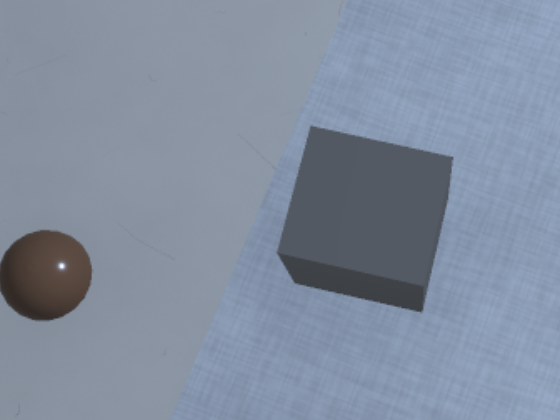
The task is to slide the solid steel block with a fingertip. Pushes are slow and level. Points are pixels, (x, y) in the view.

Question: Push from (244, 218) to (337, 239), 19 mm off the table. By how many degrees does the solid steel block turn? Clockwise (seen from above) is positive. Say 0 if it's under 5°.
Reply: -11
